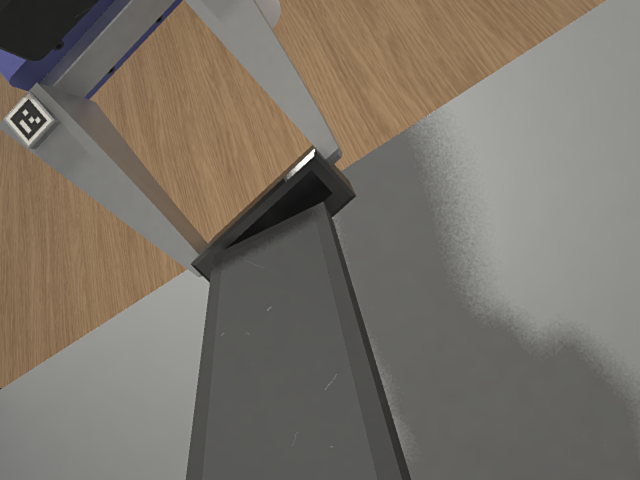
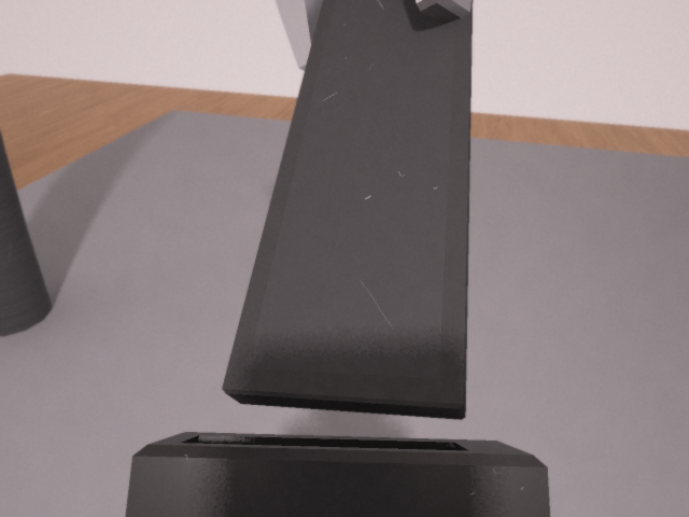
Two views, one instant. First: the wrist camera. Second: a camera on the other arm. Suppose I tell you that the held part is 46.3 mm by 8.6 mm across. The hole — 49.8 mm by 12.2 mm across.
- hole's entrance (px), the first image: (274, 224)
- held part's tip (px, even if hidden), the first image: (272, 236)
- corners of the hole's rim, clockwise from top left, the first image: (218, 255), (311, 169), (333, 193), (240, 276)
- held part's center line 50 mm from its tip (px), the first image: (279, 325)
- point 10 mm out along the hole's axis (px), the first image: (272, 230)
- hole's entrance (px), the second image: (326, 442)
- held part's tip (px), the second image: (340, 406)
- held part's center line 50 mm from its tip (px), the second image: (369, 197)
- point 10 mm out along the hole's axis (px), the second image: (328, 386)
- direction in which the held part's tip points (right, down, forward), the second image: [-0.13, 0.86, -0.50]
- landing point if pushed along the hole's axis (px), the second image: (338, 441)
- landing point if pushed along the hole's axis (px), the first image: (274, 232)

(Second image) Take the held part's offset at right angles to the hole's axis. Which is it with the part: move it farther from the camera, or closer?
Move it closer to the camera, 2.0 mm.

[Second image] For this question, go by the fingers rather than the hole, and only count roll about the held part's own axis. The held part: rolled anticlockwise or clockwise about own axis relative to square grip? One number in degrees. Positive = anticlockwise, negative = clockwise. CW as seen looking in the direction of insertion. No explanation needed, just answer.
+25.8

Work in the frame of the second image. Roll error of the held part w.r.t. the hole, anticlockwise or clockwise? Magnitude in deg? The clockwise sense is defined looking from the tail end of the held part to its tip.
clockwise, 15.7 deg

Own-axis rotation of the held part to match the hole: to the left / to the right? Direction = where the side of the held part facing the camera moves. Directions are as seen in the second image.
right

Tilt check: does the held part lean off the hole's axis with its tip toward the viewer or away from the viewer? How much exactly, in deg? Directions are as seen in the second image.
toward, 16.9 deg

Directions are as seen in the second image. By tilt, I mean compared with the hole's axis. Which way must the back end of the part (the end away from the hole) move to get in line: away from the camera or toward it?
Toward it

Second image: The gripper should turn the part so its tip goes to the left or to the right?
So the tip goes to the right.

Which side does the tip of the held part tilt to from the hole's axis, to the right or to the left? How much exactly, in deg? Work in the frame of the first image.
left, 6.7 deg

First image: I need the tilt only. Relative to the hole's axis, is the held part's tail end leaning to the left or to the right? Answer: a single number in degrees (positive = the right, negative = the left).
+6.7

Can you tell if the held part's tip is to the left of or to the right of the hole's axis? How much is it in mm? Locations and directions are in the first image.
left, 0.3 mm

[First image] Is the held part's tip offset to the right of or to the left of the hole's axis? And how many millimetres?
left, 0.3 mm
